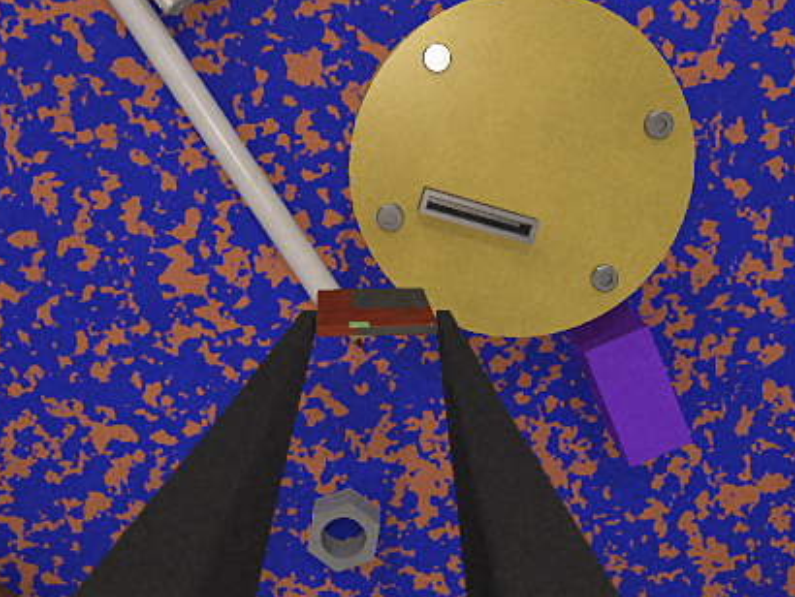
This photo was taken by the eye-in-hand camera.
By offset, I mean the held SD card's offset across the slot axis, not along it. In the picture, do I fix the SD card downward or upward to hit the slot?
Fix it upward in the picture.

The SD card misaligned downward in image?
Yes

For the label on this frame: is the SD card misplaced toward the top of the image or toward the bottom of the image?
Bottom

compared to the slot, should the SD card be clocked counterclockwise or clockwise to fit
clockwise

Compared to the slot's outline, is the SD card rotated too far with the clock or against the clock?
against

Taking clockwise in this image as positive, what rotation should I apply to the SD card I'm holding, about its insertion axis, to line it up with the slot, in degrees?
+16°

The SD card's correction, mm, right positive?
25 mm

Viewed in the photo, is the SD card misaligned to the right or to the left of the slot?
Left

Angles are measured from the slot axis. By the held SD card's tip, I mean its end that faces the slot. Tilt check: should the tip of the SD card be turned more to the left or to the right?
right

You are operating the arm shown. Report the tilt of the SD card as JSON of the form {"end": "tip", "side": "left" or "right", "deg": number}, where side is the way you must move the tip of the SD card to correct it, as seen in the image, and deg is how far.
{"end": "tip", "side": "right", "deg": 2}

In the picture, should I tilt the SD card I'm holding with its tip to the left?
No
